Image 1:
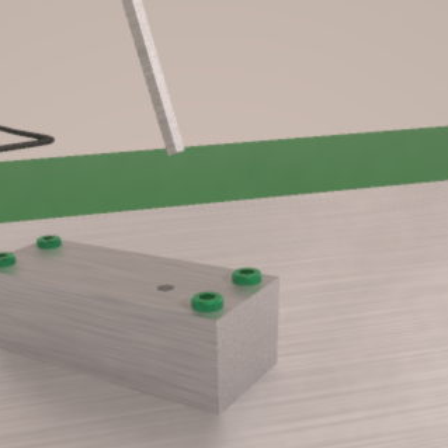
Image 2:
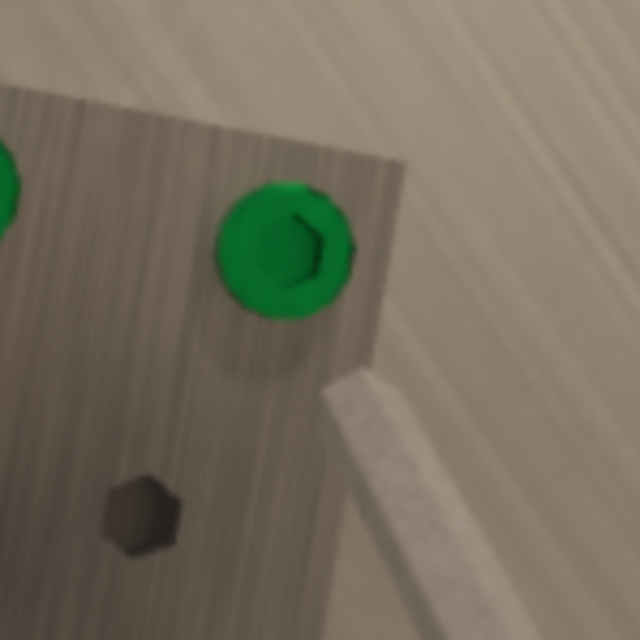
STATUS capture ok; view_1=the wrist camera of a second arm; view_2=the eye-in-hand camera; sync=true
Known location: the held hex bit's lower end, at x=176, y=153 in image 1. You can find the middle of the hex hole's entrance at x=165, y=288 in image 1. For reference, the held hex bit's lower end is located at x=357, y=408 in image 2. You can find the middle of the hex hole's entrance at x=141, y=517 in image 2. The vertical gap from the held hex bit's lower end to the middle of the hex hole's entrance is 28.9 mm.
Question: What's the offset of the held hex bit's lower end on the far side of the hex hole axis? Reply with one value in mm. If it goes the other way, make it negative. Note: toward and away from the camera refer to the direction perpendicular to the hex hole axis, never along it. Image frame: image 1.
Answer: -7

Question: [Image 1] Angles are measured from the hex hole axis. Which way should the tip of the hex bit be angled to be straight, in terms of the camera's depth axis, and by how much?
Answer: Away from the camera, 10°

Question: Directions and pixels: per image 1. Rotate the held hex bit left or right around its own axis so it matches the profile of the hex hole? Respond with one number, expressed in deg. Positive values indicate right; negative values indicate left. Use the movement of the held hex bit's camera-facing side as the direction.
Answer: -11
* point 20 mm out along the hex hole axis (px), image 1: x=158, y=195
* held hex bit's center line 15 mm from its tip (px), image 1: x=150, y=66
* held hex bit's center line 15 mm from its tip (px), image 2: x=430, y=545
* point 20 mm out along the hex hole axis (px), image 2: x=216, y=553
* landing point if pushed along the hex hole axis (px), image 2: x=225, y=381
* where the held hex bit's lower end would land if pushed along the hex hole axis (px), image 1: x=184, y=297

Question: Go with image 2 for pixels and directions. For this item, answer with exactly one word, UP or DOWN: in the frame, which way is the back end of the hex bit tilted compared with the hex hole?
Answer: DOWN
